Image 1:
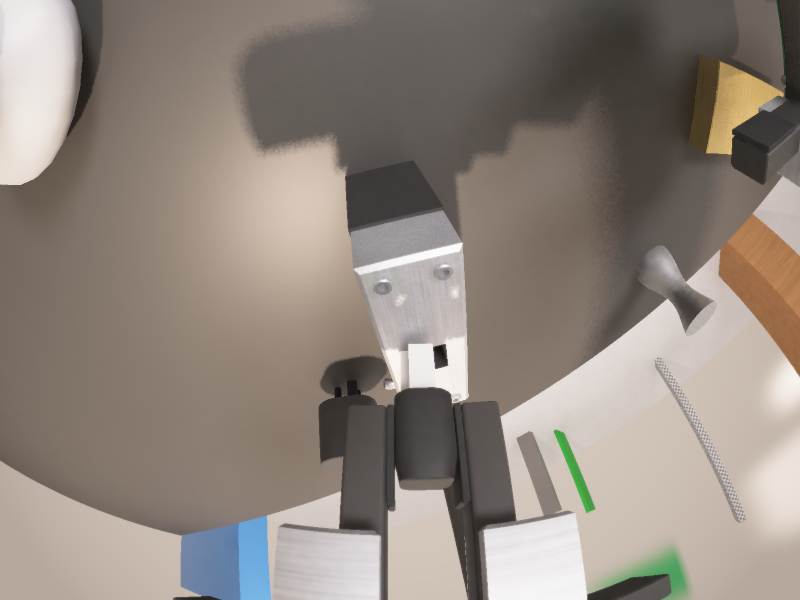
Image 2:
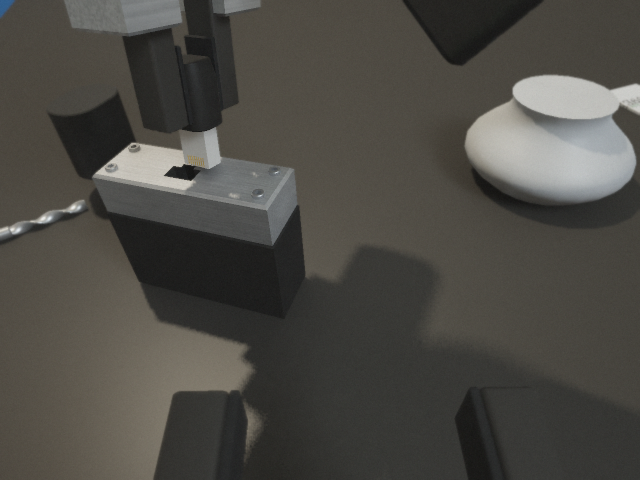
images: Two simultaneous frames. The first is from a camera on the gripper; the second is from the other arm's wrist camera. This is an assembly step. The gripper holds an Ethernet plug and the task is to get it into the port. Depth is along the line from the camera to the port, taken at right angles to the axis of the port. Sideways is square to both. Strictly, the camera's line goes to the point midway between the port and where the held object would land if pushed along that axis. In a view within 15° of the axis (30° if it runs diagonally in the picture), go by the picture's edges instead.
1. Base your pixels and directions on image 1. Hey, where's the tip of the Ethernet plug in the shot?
[419, 355]

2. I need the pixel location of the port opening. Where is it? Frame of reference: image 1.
[436, 358]

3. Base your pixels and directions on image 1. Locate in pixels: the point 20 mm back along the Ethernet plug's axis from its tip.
[423, 419]

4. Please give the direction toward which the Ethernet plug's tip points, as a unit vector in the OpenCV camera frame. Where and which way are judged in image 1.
[-0.01, -0.71, 0.70]

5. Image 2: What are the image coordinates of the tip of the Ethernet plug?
[203, 163]

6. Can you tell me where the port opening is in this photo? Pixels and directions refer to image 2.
[182, 173]

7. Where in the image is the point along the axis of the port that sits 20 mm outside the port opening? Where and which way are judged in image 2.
[167, 124]

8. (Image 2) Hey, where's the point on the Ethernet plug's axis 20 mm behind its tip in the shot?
[194, 110]

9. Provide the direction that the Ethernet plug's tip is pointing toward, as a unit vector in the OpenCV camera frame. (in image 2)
[0.01, 0.83, 0.56]

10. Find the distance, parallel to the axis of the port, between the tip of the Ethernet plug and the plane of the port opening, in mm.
2.4 mm

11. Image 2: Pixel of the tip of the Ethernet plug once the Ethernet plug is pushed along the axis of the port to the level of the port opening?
[204, 168]

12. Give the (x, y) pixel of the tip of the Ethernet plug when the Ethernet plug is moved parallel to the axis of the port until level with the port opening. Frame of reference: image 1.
[417, 349]

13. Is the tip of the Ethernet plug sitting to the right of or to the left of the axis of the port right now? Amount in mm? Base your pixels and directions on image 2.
8.3 mm right

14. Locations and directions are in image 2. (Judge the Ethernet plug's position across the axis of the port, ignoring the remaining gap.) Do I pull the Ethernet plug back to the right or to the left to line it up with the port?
left

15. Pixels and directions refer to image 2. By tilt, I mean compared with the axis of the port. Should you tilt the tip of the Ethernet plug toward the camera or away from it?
away

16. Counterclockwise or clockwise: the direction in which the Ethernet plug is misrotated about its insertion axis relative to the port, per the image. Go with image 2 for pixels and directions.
clockwise

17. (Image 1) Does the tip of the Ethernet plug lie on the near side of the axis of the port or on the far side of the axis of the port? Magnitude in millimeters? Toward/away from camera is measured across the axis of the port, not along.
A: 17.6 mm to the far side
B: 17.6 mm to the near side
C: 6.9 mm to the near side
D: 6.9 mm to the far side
C

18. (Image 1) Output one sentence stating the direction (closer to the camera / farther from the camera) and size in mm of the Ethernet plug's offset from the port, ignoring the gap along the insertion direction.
The Ethernet plug is 6.9 mm closer to the camera.

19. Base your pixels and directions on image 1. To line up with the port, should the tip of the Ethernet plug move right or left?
Right

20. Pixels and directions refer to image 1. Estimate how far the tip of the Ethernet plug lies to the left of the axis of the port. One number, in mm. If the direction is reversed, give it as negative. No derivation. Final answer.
4.6
